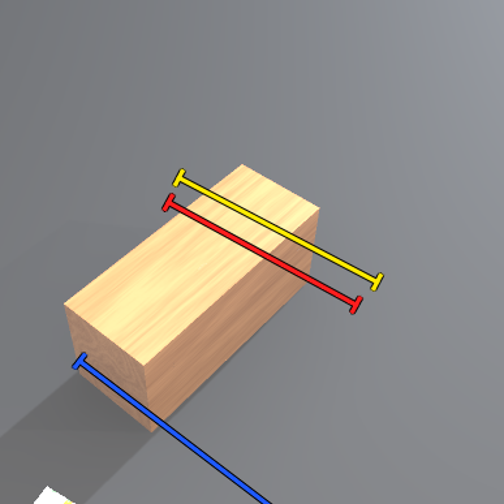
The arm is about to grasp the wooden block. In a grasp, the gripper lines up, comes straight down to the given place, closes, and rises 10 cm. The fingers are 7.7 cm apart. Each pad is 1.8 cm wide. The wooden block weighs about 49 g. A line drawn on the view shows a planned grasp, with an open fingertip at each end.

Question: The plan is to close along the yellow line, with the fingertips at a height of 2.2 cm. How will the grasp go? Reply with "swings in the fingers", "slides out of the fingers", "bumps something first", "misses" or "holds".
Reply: holds
